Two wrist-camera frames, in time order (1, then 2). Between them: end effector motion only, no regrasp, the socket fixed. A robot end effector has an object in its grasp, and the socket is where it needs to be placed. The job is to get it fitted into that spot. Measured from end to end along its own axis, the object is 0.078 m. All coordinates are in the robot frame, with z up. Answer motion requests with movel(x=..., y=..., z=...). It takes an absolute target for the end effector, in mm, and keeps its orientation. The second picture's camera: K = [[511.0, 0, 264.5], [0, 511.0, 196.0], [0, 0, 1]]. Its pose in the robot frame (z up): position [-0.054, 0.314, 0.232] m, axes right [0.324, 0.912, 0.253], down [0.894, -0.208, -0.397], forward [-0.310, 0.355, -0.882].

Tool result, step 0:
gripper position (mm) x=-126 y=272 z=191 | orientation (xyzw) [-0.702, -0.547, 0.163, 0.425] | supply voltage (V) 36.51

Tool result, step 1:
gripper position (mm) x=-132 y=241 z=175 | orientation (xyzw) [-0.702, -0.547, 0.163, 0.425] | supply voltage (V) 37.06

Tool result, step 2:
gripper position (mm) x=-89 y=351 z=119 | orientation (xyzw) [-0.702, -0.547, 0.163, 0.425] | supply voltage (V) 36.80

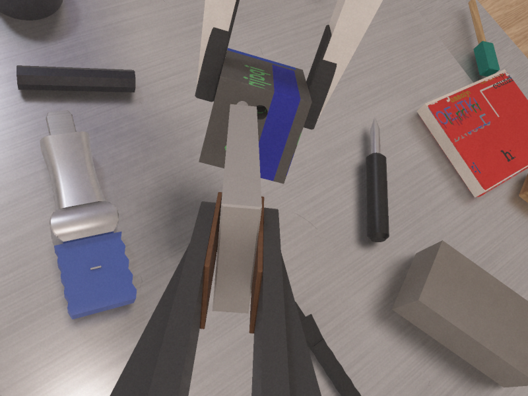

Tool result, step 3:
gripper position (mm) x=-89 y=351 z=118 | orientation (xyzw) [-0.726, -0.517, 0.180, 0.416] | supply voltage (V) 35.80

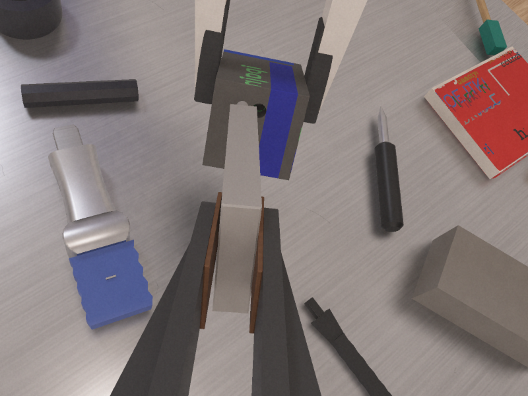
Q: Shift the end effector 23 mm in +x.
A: movel(x=-66, y=351, z=118)
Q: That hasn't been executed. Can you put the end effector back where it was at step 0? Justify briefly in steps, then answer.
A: Now at x=-89 y=351 z=118
Move by x=-37 y=-79 z=73
x: -89 - 37 = -126
y: 351 - 79 = 272
z: 118 + 73 = 191
Answer: movel(x=-126, y=272, z=191)
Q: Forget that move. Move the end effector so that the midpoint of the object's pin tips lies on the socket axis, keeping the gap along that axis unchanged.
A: movel(x=-86, y=355, z=117)
